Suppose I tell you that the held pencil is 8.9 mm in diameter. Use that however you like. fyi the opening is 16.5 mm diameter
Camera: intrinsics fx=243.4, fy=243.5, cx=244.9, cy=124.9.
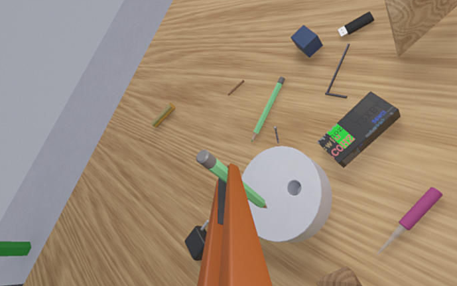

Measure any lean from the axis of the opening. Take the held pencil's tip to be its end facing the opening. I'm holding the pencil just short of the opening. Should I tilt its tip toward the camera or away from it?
Toward the camera.

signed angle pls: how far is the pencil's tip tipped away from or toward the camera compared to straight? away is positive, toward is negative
+6°

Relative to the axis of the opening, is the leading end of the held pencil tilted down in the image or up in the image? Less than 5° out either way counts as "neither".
Down

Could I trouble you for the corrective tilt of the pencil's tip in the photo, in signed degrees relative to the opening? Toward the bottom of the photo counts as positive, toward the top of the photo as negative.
-12°

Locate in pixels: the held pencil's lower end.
(267,208)

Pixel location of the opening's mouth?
(293,187)

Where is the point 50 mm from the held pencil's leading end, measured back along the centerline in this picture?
(244,189)

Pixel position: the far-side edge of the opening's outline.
(287,185)

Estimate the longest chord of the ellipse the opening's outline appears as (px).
16 px

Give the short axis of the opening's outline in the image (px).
14 px

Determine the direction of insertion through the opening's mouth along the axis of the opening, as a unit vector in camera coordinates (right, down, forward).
[0.57, 0.37, 0.73]

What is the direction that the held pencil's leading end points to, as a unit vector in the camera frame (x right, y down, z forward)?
[0.42, 0.53, 0.74]

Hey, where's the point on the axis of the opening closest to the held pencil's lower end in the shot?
(273,179)

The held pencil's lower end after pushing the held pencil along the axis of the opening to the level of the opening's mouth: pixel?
(288,213)
